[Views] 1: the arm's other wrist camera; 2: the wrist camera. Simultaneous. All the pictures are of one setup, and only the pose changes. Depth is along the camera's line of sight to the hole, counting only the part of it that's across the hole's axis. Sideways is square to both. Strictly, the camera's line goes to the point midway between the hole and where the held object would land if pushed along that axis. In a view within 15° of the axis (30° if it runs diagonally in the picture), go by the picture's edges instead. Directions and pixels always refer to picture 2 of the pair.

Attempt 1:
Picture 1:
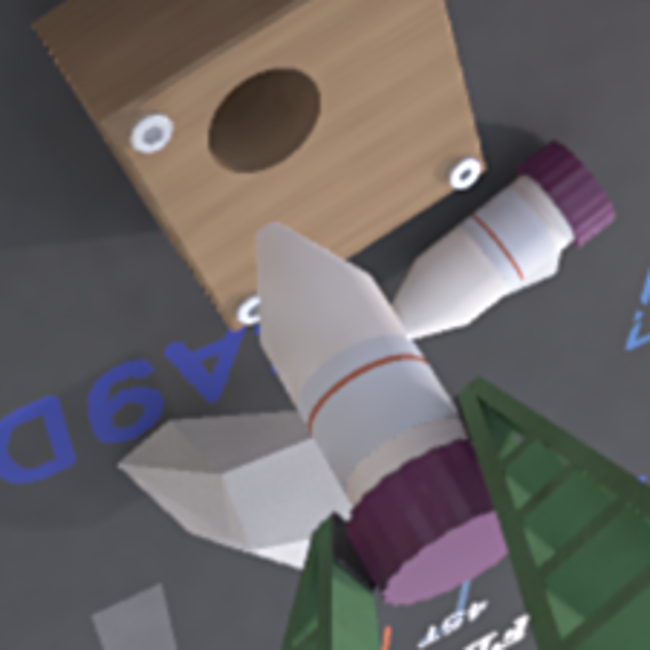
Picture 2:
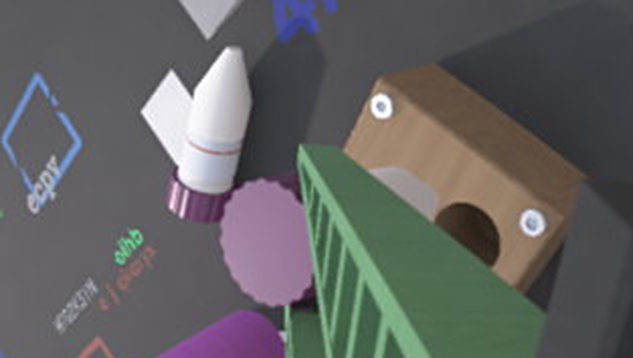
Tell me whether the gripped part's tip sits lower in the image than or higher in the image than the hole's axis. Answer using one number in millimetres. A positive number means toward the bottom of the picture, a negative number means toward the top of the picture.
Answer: -13.7

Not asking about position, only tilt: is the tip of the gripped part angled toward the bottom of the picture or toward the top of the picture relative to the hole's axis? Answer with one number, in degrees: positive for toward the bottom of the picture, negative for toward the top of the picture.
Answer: 6

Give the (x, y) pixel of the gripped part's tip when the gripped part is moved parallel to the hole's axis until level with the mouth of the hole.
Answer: (450, 187)

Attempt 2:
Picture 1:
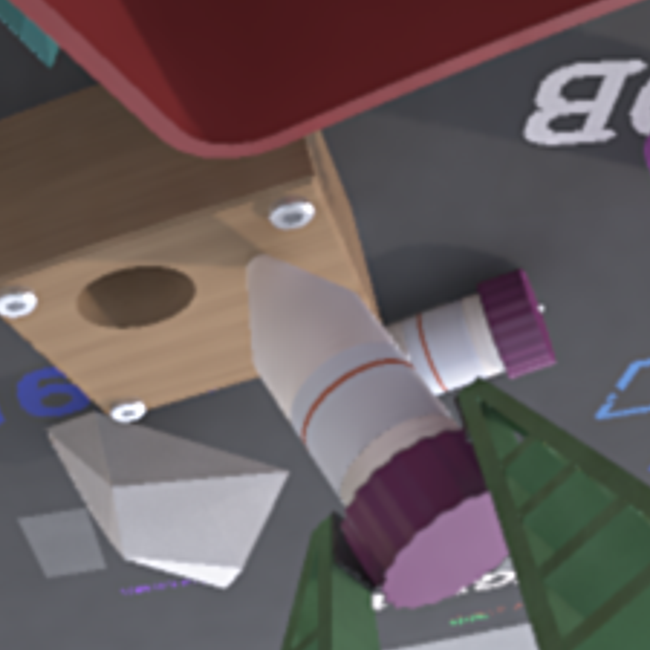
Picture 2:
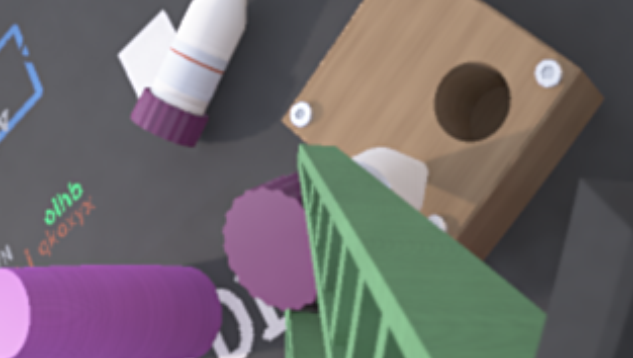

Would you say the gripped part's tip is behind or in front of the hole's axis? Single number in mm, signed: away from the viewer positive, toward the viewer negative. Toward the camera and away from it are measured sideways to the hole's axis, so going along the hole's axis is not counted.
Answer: 4.6

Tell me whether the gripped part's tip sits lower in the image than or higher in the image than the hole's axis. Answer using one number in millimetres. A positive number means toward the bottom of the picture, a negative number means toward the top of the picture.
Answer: 21.3

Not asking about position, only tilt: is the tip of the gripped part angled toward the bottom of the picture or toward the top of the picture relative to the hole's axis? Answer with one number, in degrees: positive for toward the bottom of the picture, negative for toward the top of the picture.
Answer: -21

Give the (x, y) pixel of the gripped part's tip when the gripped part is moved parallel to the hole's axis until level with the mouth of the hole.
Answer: (420, 171)

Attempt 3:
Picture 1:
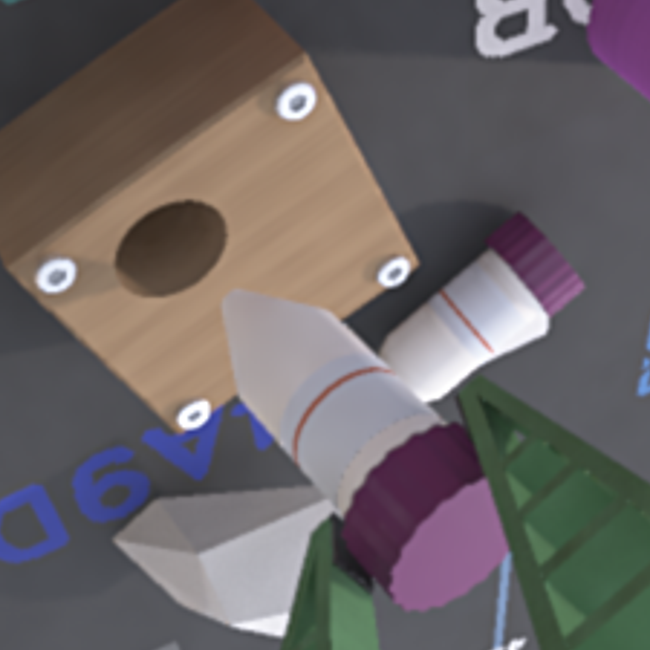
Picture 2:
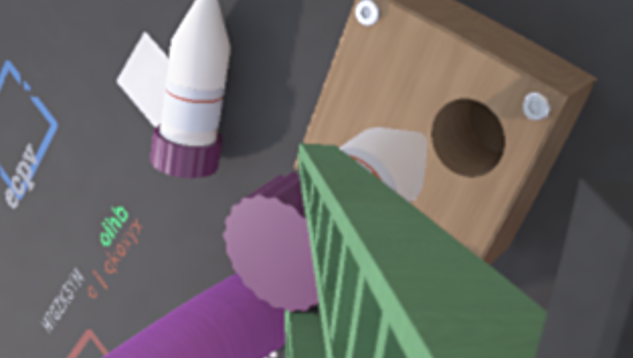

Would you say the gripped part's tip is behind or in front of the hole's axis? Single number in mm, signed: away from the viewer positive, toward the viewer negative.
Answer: 7.5

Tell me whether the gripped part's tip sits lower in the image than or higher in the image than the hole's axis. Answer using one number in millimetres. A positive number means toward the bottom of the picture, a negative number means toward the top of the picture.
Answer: -5.0

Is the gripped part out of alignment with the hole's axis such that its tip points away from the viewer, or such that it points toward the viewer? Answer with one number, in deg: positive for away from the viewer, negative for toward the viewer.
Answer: -5

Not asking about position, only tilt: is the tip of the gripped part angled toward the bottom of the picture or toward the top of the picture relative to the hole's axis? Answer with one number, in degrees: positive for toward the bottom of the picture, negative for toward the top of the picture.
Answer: -6

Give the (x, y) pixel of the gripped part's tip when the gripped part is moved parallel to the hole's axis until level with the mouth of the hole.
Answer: (435, 133)

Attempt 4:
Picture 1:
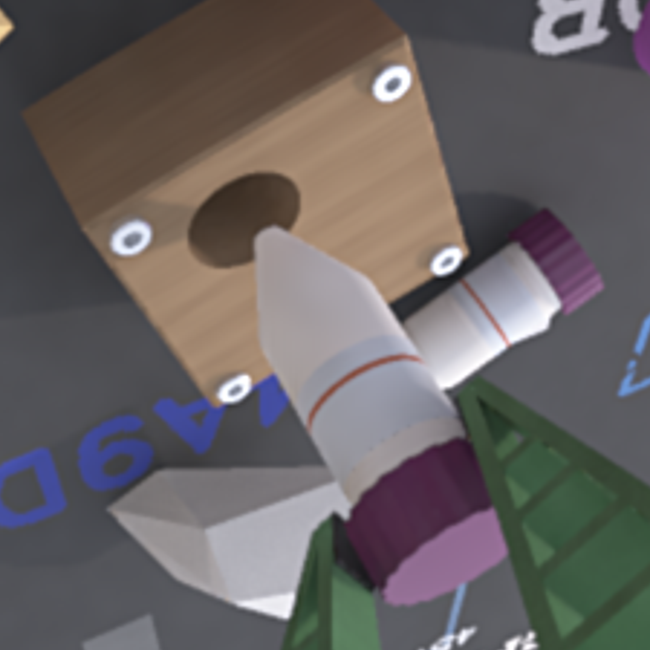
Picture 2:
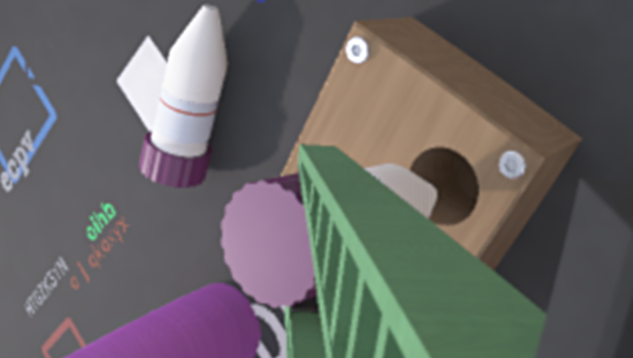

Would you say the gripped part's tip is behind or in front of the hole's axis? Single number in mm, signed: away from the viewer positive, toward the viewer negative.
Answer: 1.8

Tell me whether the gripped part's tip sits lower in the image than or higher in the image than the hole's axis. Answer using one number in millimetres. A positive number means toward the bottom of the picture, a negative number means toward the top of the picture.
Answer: 0.2

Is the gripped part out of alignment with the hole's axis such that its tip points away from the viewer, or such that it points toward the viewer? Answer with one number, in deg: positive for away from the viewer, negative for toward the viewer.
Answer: 0

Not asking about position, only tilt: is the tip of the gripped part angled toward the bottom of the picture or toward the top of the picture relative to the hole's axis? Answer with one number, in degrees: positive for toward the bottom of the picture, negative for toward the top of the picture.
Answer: 4

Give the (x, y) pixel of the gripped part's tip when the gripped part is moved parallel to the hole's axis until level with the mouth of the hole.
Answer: (437, 189)
